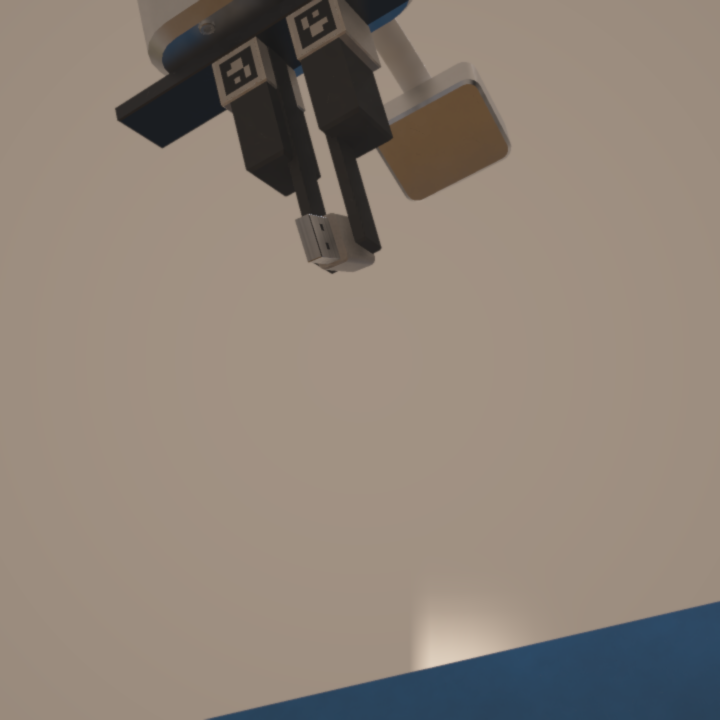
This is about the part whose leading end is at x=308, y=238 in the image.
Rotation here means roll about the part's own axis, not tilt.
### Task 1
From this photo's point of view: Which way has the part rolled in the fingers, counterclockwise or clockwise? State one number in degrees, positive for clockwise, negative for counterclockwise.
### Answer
5

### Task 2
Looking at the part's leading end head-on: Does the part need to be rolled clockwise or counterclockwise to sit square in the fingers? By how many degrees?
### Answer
Counterclockwise, 5°

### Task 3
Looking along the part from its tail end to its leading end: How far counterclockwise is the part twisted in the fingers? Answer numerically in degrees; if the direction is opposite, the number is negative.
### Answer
5
